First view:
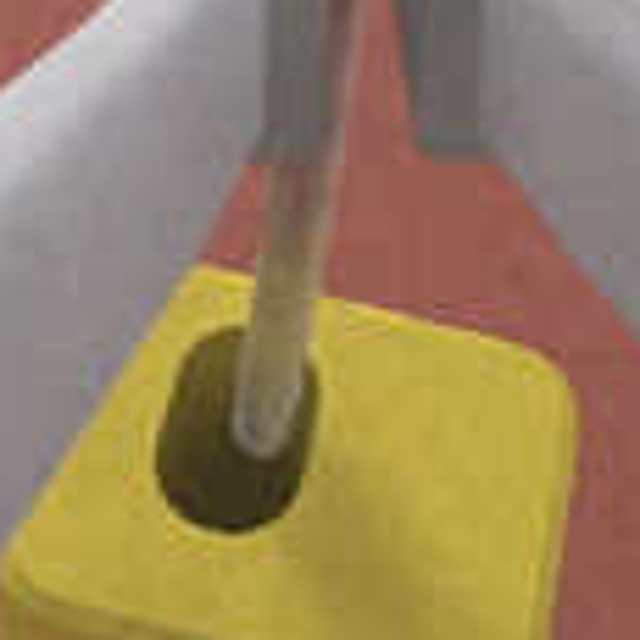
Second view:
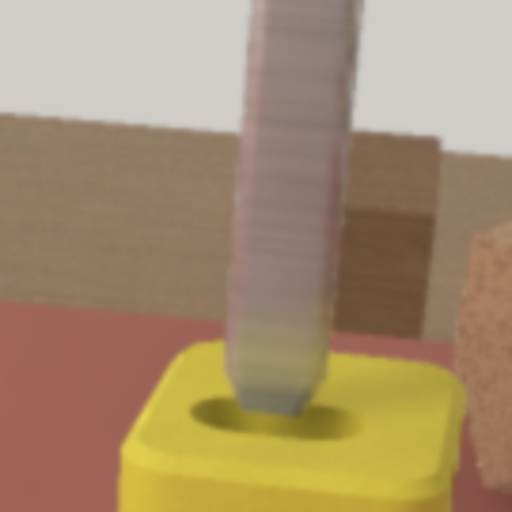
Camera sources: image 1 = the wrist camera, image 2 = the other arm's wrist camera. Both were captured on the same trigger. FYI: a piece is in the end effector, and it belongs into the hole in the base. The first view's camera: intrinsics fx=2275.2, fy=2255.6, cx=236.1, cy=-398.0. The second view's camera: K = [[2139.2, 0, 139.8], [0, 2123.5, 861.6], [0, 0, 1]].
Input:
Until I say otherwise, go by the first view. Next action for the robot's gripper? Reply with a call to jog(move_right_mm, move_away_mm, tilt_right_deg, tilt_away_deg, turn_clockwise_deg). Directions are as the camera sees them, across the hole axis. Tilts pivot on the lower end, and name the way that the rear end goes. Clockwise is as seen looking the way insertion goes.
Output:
jog(-2.1, -0.7, 0, 0, 0)
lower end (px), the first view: [265, 421]
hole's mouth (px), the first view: [238, 425]
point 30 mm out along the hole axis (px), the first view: [267, 207]
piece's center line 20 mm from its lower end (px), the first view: [287, 281]
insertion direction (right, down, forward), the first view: [-0.07, 0.75, 0.66]
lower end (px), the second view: [271, 409]
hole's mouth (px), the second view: [277, 418]
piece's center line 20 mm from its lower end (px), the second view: [288, 212]
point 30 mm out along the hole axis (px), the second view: [305, 113]
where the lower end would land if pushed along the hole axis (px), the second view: [271, 411]
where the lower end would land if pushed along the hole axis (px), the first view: [265, 422]

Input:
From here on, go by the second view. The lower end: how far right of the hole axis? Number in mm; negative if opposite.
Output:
-0.7

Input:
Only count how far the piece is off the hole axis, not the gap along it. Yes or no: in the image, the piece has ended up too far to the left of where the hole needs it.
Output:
Yes

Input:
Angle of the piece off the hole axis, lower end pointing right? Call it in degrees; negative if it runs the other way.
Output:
0

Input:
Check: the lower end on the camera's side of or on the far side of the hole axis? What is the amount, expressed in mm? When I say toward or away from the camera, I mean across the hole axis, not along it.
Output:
2.1 mm to the far side

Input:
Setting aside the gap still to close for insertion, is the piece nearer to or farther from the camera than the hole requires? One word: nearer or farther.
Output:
farther
